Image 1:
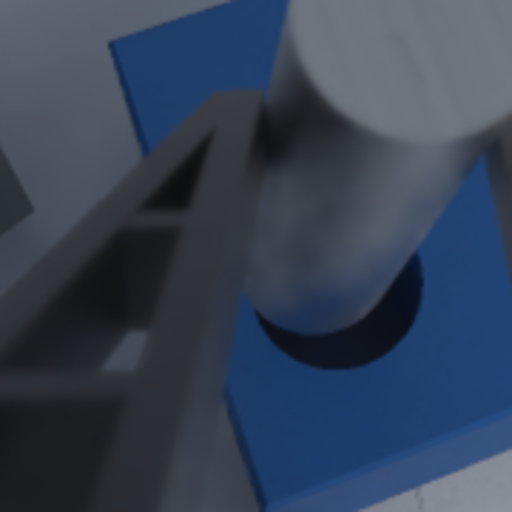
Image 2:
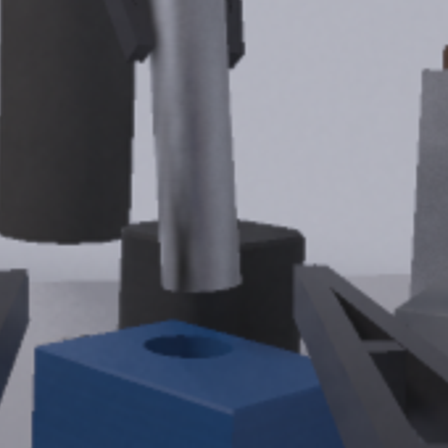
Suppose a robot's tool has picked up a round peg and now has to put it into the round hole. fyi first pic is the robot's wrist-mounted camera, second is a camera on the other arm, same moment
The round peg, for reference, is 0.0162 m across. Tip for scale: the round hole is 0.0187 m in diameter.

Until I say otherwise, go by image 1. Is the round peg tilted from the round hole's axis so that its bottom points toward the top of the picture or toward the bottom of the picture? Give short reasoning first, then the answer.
Bottom at (313, 252)
50 mm back along its center line: (374, 117)
If it were straight, that would be at (313, 85)
The difference has a component of 29.2 px toward the bottom of the picture
At about 12.83 px/mm, that's 29.2 / 12.83 = 2.3 mm
Its upper end leans asin(2.3 / 50) = 3° that way, so its bottom points toward the top of the picture
So: up
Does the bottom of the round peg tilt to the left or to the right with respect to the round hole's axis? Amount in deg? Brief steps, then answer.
Bottom at (313, 252)
50 mm back along its center line: (374, 117)
If it were straight, that would be at (313, 85)
The difference has a component of 61.4 px to the right
At about 13.46 px/mm, that's 61.4 / 13.46 = 4.6 mm
Its upper end leans asin(4.6 / 50) = 5° that way, so its bottom points to the left
So: left, 5°
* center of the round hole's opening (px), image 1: (336, 281)
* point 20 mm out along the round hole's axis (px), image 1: (339, 233)
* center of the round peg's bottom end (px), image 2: (201, 283)
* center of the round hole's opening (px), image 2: (188, 346)
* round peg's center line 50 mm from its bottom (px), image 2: (187, 42)
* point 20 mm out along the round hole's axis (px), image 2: (192, 250)
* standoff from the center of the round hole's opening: 13.0 mm
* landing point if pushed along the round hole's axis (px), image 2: (198, 345)
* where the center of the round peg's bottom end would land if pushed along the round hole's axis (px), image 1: (313, 282)
